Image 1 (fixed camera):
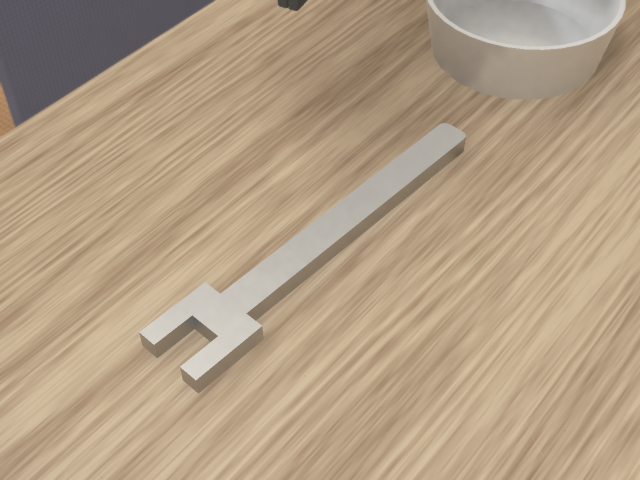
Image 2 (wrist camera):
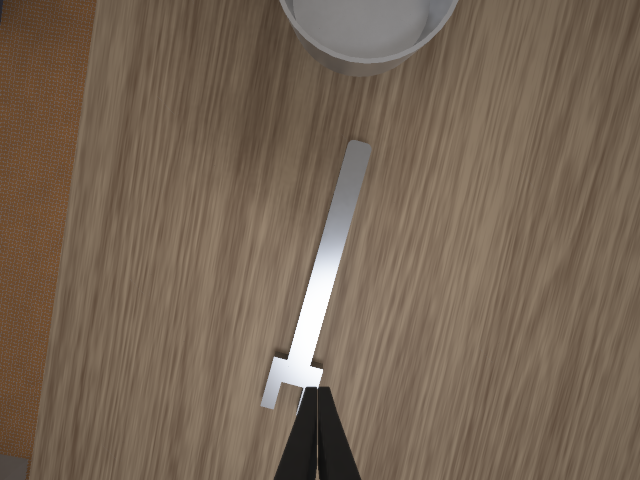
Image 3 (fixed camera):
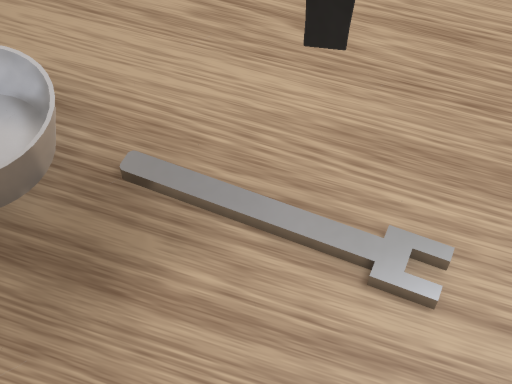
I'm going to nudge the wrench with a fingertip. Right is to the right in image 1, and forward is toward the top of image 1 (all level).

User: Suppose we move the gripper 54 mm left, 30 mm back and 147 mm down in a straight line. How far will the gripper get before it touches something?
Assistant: All the way
